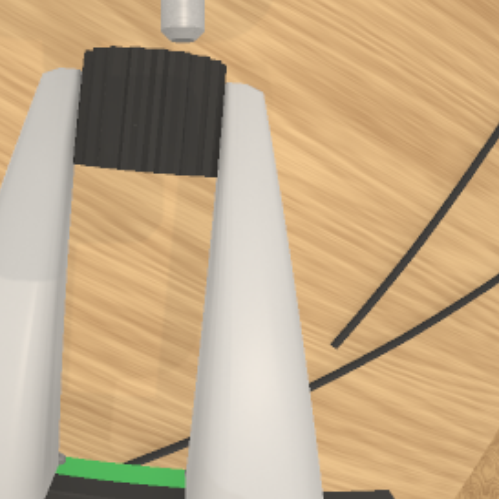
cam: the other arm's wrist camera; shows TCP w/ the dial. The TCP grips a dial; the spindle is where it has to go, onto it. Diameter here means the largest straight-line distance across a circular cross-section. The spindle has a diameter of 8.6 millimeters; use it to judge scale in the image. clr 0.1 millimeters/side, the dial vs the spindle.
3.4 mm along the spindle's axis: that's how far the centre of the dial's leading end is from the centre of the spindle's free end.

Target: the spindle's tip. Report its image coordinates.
(182, 40)

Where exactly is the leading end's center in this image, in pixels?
(155, 60)

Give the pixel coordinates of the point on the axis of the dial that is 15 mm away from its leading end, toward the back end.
(148, 136)

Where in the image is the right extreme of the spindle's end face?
(194, 40)

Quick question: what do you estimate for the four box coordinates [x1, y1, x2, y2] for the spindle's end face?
[170, 38, 194, 43]

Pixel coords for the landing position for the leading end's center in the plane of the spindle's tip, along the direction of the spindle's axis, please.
(155, 43)

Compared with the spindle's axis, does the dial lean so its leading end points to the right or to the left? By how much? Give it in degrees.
5 degrees right

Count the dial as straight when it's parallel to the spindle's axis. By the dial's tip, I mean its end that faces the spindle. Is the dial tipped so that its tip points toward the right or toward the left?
Its tip points toward the right.
